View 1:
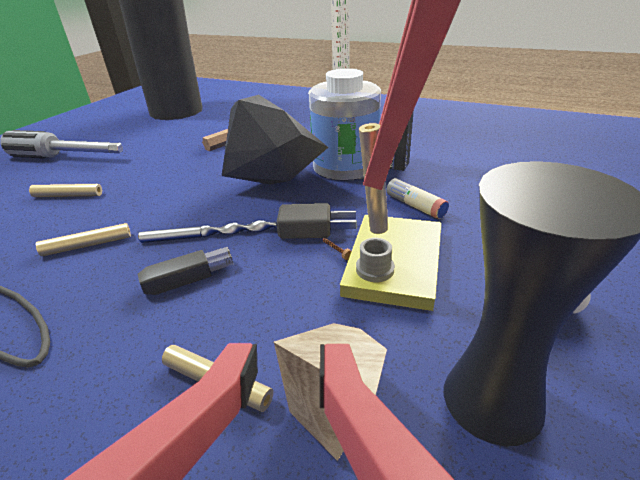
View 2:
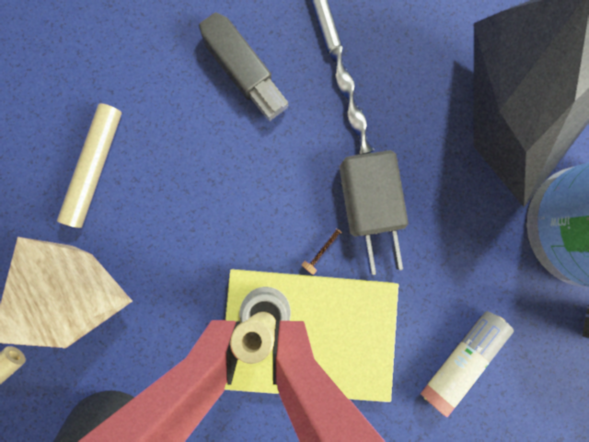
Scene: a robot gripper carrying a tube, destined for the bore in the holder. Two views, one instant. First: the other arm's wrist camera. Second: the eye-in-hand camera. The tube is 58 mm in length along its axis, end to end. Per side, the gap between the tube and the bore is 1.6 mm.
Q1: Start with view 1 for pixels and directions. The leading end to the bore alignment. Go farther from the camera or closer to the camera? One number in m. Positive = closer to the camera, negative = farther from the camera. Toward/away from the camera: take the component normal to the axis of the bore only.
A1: 0.000
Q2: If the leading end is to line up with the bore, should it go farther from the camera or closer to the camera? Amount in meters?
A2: 0.000 m
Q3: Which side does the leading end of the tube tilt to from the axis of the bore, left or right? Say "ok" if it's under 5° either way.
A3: Right
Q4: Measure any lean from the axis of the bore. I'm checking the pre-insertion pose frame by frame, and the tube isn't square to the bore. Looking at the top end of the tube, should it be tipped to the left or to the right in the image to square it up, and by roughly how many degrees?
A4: To the right, about 6.4°
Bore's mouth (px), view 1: [376, 246]
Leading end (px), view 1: [379, 228]
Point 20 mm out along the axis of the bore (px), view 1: [377, 216]
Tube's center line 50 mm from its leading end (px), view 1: [371, 142]
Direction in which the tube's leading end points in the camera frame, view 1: [0.15, 0.81, 0.57]
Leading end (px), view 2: [262, 326]
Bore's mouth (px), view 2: [264, 317]
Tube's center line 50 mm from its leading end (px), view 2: [253, 338]
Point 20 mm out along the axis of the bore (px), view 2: [262, 326]
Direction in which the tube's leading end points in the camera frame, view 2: [-0.03, 0.18, 0.98]
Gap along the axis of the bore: 0.012 m
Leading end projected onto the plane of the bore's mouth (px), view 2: [263, 320]
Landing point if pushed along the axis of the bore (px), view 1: [378, 246]
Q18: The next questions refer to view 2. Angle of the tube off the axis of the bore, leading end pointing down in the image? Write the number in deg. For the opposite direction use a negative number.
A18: 6.4
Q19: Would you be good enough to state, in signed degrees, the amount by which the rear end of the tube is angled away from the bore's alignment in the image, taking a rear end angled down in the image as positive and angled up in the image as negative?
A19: -6.4°
